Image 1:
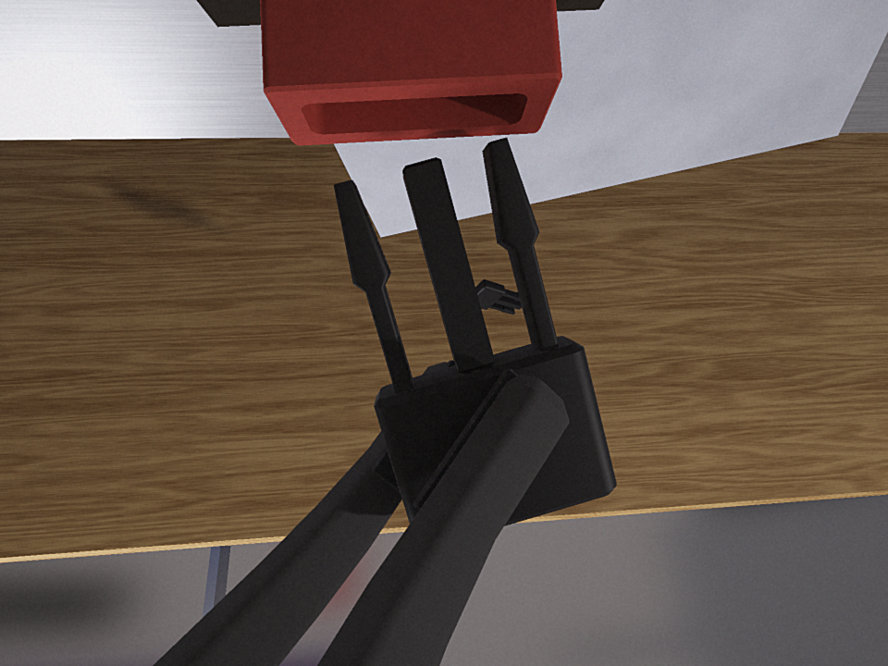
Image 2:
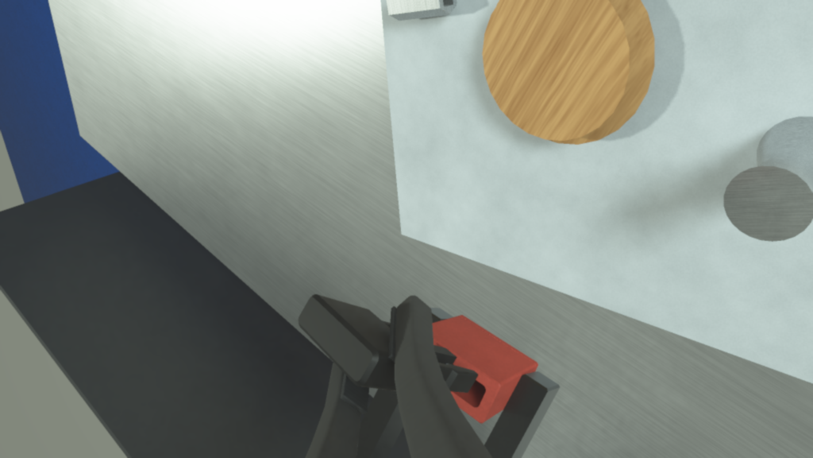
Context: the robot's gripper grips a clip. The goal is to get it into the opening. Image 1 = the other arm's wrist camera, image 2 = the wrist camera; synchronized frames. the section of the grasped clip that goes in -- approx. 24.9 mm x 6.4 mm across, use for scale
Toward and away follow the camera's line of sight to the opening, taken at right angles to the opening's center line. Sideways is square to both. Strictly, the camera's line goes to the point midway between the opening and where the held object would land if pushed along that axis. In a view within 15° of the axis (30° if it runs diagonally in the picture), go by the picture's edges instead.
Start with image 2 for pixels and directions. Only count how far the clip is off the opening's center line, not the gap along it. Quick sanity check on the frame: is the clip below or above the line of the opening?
Above
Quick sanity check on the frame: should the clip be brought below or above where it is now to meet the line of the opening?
Below
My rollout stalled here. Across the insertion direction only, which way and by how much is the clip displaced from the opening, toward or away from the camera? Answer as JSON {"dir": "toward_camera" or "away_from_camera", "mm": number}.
{"dir": "toward_camera", "mm": 4}
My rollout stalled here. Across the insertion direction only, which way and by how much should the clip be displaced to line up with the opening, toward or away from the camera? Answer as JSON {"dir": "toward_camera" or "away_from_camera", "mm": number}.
{"dir": "away_from_camera", "mm": 4}
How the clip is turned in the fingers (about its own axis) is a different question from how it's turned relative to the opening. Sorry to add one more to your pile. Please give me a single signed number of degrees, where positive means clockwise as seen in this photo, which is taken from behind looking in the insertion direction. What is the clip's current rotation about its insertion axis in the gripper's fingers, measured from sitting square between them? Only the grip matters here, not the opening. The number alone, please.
-21.9
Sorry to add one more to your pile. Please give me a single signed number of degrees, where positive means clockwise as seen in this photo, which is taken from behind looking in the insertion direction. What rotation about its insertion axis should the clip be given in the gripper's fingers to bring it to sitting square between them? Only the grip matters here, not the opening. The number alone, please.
21.9
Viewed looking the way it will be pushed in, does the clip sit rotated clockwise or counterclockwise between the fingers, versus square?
counterclockwise
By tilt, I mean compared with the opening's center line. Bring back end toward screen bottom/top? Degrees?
Toward screen bottom, 17.9°
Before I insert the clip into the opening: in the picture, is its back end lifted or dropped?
Lifted
